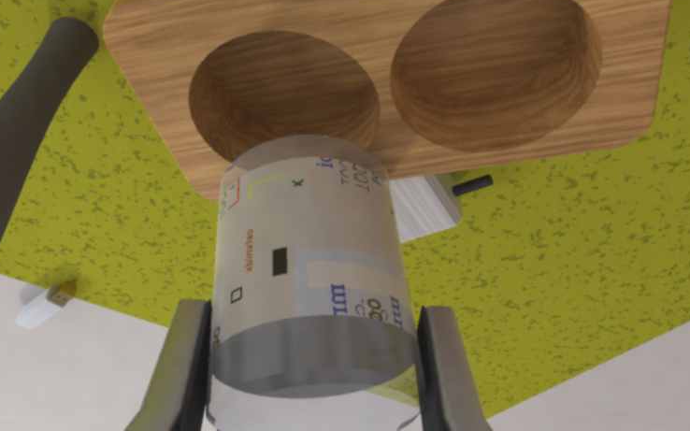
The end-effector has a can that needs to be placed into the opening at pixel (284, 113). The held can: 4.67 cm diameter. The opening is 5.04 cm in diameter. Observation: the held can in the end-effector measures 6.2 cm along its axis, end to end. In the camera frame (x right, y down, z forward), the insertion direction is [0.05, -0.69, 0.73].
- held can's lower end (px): (305, 186)
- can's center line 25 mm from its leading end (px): (309, 265)
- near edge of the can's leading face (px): (314, 134)
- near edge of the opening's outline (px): (293, 31)
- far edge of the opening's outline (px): (277, 178)
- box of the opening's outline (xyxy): [188, 31, 380, 179]
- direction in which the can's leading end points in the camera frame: [-0.07, -0.75, 0.66]
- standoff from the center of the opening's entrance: 6 mm
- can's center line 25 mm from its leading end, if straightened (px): (297, 260)
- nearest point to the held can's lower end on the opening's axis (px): (281, 129)
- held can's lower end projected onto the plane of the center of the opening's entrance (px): (306, 170)

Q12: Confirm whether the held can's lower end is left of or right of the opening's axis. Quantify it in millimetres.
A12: 8 mm right

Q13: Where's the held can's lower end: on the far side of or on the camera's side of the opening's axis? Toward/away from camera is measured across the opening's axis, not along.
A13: far side

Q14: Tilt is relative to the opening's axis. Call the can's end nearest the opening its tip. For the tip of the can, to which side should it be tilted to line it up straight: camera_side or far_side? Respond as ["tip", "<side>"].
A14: ["tip", "far_side"]
